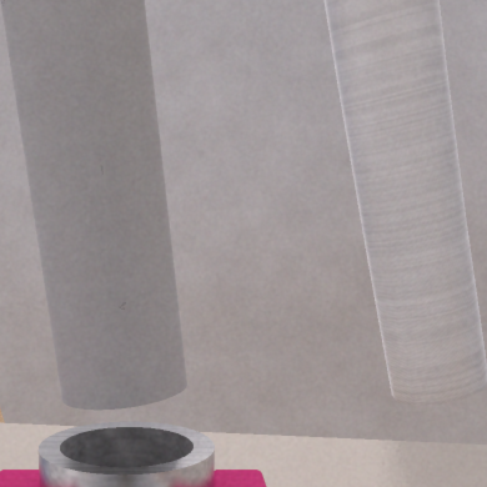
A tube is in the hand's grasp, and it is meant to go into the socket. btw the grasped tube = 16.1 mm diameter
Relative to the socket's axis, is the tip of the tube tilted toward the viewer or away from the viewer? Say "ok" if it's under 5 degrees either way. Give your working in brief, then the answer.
If it were straight, the tube would be seen about 76° from end-on
It's seen about 75° from end-on
Its back end leans 76 - 75 = 1° toward the viewer, so its tip points away from the viewer
Answer: ok
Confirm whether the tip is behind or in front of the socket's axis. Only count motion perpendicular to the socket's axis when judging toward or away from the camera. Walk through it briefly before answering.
Tip at (124, 390), socket at (126, 445)
Gap along the axis ≈ 5.4 mm
Pushed straight in, it lands at (125, 431)
Its miss has a component of 14.6 px away from the viewer
Scale that way ≈ 2.32 px/mm
Offset = 14.6 / 2.32 = 6.3 mm
Answer: behind
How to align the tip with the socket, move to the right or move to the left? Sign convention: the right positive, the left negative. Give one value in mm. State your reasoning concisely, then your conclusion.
Tip at (124, 390), socket at (126, 445)
Gap along the axis ≈ 5.4 mm
Pushed straight in, it lands at (125, 431)
Its miss has a component of 1.3 px to the left
Scale that way ≈ 7.93 px/mm
Offset = 1.3 / 7.93 = 0.2 mm
Answer: +0.2
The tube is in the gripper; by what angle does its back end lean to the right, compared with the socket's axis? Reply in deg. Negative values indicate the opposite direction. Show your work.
Tip at (124, 390)
30 mm back along its center line: (92, 147)
If it were straight, that would be at (121, 145)
The difference has a component of 29.2 px to the left
At about 8.46 px/mm, that's 29.2 / 8.46 = 3.5 mm
Its back end leans asin(3.5 / 30) = 7° that way, so its tip points to the right
Answer: -7
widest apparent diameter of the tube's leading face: 126 px
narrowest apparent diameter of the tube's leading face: 32 px
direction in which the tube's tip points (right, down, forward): [0.11, 0.95, 0.30]
